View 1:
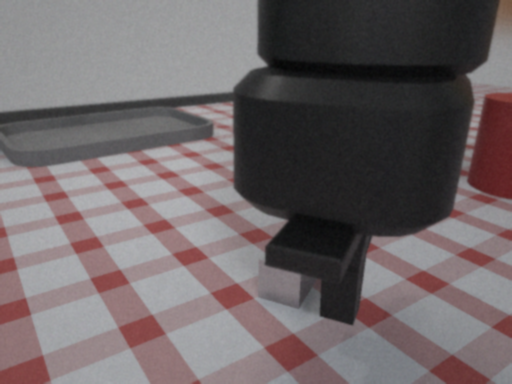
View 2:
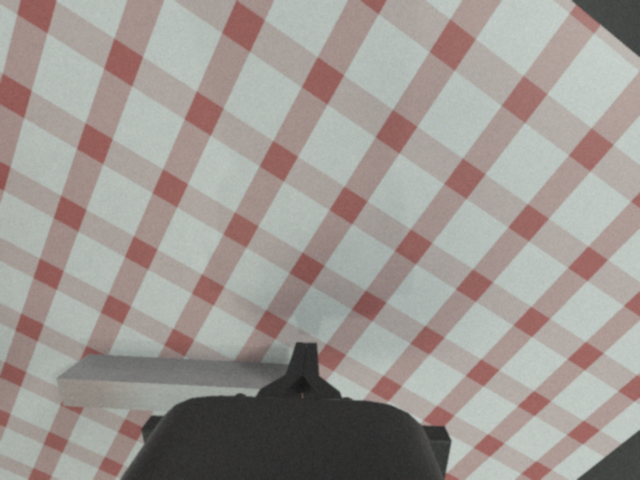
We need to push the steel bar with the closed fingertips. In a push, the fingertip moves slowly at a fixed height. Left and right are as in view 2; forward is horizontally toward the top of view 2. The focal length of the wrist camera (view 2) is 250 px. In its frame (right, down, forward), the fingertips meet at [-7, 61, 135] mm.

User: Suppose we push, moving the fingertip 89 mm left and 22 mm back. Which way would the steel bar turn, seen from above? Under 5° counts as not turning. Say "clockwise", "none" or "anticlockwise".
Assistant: none
